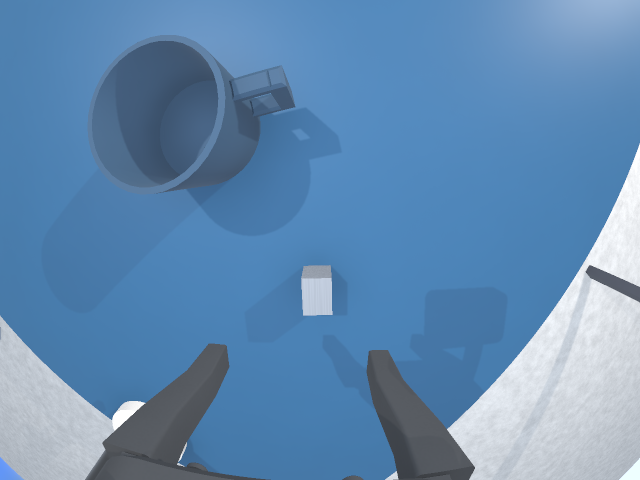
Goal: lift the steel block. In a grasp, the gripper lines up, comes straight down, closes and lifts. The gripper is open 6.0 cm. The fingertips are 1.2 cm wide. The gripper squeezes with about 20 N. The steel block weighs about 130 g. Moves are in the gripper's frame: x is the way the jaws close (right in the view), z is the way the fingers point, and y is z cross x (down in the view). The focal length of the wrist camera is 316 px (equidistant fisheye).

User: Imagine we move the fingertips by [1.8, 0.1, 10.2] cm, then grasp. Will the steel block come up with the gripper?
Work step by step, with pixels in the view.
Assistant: Open fingertips: [291, 282] and [373, 284]
Their height above the table: 1.3 cm
Way in: clear.
The fingers overlap it by 1.6 cm from their tips.
Width at the pads: 2.0 cm
Once gripped, the pads press on it head-on.
Weight: about 130 g
Center of mass: [317, 289], 0.4 cm horizontally from the middle of where it's gripped
The pads can hold that.
Answer: Yes

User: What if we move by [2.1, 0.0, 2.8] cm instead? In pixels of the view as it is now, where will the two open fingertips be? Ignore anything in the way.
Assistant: [283, 329] and [401, 330]

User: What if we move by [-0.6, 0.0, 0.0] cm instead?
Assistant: [215, 355] and [353, 362]

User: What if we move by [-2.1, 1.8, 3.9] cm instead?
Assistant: [215, 344] and [319, 350]

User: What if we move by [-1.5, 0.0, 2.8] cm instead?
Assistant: [215, 325] and [331, 331]

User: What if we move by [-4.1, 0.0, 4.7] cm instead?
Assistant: [183, 307] and [282, 313]

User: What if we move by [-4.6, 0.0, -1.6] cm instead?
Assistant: [122, 362] and [253, 381]

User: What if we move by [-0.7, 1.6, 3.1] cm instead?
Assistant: [233, 349] and [344, 354]
